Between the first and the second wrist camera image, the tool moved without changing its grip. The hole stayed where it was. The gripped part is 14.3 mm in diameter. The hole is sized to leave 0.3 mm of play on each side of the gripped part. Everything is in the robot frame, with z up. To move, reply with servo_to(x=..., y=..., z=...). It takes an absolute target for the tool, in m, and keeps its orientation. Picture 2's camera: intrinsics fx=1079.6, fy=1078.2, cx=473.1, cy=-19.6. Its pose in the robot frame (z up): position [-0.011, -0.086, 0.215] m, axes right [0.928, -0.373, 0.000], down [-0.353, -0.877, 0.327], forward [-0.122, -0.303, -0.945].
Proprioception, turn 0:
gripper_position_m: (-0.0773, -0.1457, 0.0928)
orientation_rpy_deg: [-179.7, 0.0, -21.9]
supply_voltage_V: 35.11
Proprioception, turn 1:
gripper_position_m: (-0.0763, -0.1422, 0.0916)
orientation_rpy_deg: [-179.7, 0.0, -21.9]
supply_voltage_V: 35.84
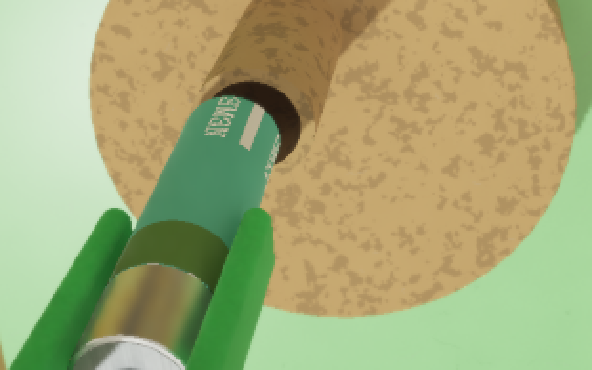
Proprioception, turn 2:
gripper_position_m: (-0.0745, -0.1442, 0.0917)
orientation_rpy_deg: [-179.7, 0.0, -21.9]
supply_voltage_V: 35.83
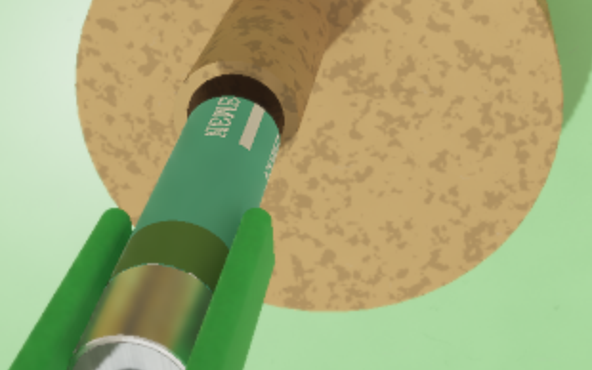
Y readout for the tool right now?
-0.1442

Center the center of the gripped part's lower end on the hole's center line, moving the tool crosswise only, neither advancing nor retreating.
servo_to(x=-0.0738, y=-0.1426, z=0.0917)

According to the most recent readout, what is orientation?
[-179.7, 0.0, -21.9]
